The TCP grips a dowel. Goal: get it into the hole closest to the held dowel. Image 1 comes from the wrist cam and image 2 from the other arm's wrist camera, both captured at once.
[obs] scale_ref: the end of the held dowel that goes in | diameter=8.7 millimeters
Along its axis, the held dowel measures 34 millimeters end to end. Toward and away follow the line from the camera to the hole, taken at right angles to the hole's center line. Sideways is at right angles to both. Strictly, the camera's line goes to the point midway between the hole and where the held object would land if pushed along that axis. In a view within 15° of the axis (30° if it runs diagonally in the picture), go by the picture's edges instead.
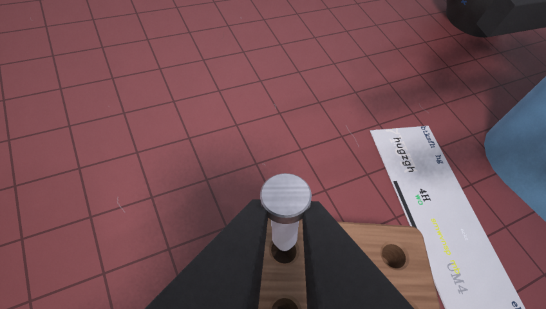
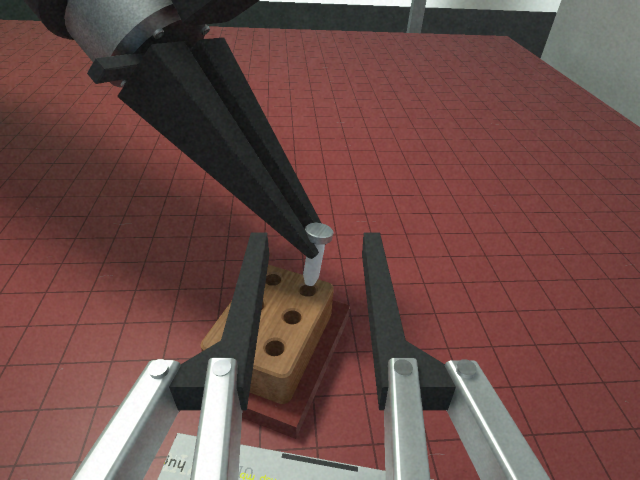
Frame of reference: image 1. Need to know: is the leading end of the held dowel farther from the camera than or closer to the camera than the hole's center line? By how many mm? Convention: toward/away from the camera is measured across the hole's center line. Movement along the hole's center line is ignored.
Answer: 0.3 mm farther
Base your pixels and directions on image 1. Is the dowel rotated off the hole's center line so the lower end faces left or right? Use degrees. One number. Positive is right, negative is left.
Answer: 10
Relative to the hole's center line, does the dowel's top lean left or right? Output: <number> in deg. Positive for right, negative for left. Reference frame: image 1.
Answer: -10
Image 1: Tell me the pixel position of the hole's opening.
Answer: (284,249)
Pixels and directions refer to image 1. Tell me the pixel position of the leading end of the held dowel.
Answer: (284,243)
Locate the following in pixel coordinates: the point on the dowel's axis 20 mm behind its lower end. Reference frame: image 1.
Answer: (285,217)
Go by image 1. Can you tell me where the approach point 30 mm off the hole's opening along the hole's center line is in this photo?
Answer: (301,216)
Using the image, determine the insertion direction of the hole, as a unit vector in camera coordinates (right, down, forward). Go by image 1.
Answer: [-0.15, 0.55, 0.82]
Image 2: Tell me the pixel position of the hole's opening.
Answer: (307,289)
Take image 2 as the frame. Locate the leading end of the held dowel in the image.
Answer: (309,282)
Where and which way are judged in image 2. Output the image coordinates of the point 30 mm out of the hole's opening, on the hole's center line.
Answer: (309,247)
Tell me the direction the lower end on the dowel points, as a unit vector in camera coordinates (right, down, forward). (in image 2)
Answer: [-0.16, 0.83, 0.53]
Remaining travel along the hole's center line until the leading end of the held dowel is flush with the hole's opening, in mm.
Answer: 4.6 mm
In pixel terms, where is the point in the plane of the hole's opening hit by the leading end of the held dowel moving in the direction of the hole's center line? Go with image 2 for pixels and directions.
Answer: (309,288)
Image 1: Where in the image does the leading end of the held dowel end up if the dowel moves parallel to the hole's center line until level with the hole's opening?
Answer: (282,247)
